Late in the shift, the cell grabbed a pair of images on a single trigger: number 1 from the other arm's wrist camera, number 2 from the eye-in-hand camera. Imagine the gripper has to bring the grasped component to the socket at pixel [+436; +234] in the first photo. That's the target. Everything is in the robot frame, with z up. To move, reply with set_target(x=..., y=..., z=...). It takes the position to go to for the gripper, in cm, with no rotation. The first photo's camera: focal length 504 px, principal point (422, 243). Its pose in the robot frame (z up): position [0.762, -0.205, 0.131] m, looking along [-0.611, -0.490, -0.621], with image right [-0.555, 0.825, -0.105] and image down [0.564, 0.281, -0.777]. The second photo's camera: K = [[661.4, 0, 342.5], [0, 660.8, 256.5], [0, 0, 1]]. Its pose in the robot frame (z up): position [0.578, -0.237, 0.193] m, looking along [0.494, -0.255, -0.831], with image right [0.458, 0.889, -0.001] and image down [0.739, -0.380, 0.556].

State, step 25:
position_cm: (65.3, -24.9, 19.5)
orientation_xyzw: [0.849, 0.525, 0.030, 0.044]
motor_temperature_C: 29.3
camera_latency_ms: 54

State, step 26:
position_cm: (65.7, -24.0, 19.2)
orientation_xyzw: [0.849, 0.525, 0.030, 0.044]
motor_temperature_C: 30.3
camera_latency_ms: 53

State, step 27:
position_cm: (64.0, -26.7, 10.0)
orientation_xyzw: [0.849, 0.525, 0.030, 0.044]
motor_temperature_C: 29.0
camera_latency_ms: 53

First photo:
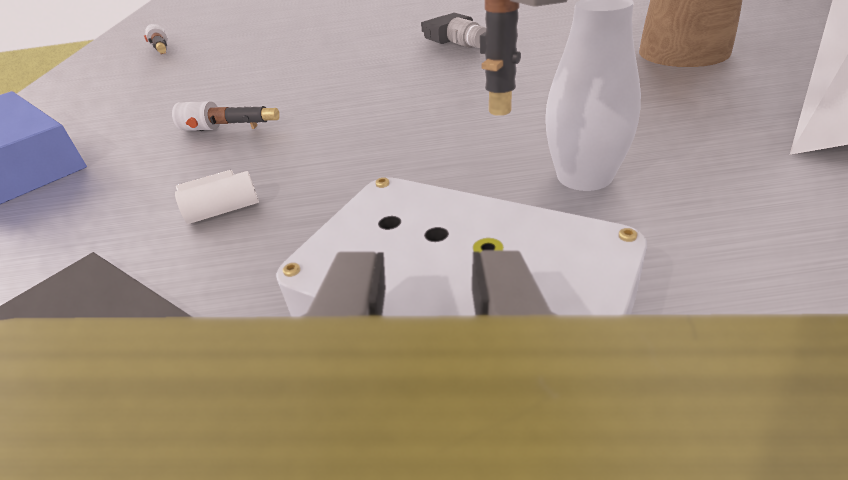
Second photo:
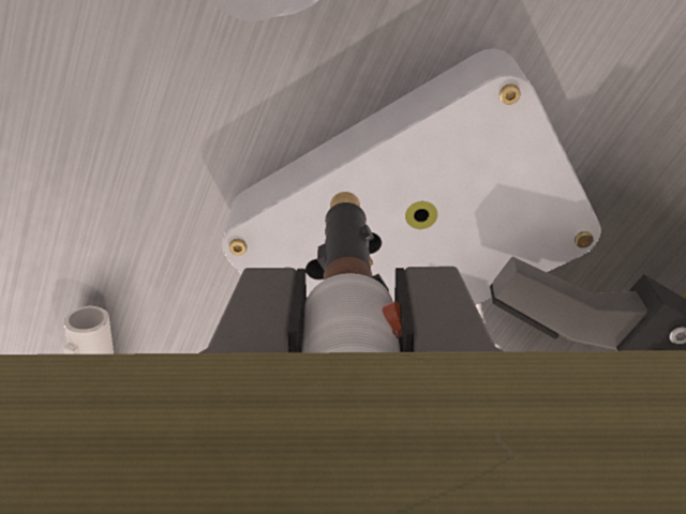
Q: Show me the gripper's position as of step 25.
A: (65.3, -24.9, 19.5)

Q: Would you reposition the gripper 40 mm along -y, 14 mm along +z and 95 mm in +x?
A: set_target(x=73.5, y=-30.7, z=11.4)
